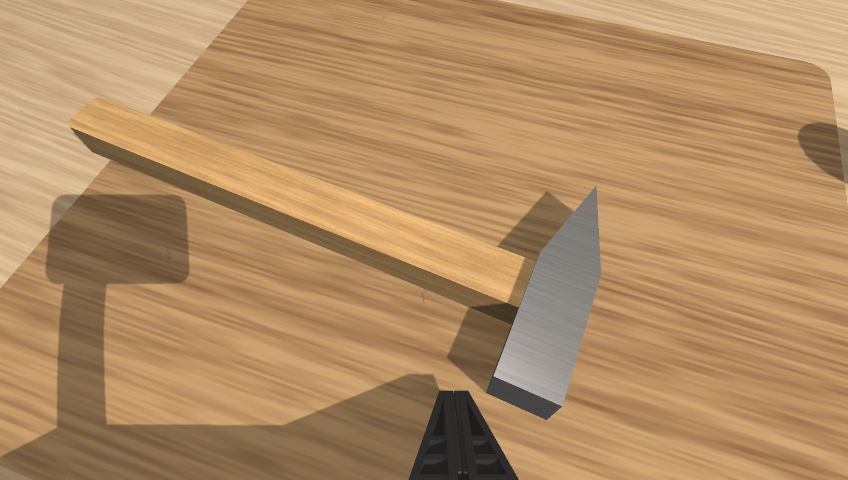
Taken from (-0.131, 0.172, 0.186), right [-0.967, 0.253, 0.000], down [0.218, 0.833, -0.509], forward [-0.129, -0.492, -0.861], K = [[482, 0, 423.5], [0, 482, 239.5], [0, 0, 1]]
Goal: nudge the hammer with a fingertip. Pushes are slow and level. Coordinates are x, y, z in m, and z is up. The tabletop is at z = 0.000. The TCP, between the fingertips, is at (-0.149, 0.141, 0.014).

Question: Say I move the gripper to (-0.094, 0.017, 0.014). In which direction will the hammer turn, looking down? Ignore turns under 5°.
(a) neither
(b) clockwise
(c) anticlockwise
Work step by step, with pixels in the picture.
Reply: The push goes from (453, 409) to (260, 167).
In the picture, it goes mostly up.
The center of mass is at (509, 291).
The push's line passes left of the center of mass.
Pushing up, left of the center of mass, turns it clockwise.
Answer: b
